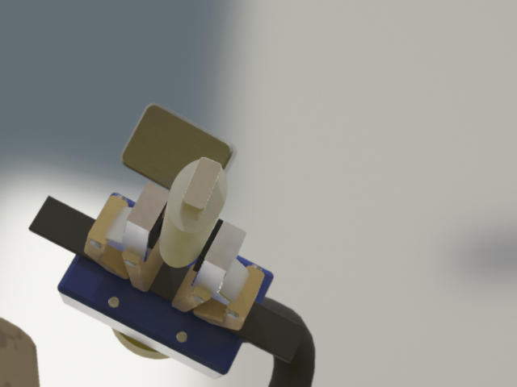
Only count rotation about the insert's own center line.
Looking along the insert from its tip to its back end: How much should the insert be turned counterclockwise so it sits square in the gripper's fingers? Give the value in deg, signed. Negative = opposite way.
-5
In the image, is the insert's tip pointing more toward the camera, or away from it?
toward
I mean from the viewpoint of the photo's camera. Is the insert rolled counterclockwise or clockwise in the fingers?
counterclockwise
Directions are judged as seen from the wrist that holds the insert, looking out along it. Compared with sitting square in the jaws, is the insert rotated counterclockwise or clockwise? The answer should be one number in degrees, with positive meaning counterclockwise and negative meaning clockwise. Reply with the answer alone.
-5
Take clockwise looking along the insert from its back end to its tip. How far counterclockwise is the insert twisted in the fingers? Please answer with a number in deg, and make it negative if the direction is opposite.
-5
